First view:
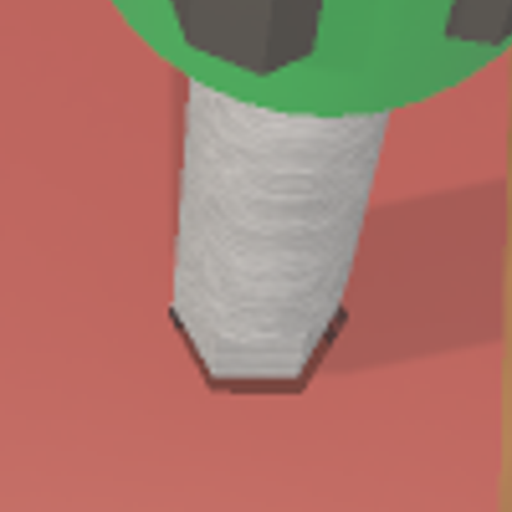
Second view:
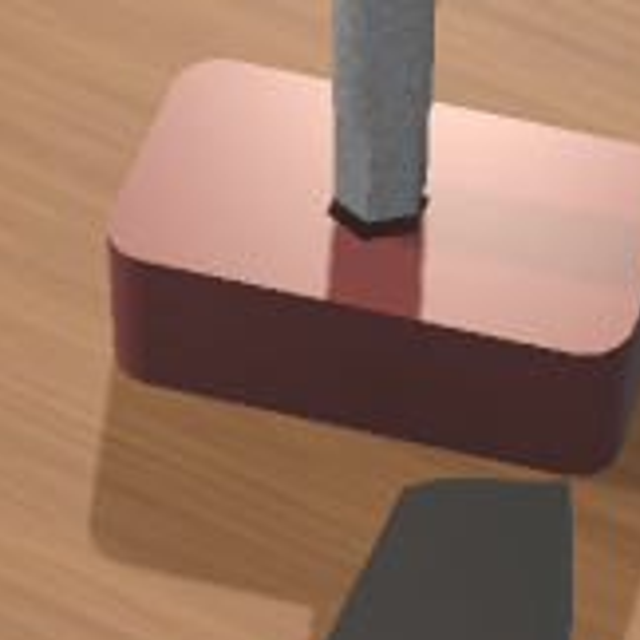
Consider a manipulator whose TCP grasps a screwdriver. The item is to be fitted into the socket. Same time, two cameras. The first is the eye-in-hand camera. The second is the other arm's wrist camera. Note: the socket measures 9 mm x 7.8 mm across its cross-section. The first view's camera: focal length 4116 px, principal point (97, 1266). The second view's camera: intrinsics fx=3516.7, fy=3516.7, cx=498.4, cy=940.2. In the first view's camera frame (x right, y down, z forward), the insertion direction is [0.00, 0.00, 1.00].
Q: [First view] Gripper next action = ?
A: It's lined up and straight, so slide it straight in.
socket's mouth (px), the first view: (258, 314)
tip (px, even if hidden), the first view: (255, 307)
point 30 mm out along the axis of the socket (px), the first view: (286, 150)
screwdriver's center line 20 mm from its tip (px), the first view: (272, 202)
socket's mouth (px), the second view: (378, 205)
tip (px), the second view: (380, 194)
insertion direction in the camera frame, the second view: [-0.04, 0.59, 0.81]
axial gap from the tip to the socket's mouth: 1.1 mm
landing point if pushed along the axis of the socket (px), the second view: (379, 204)
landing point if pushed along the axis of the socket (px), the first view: (254, 312)
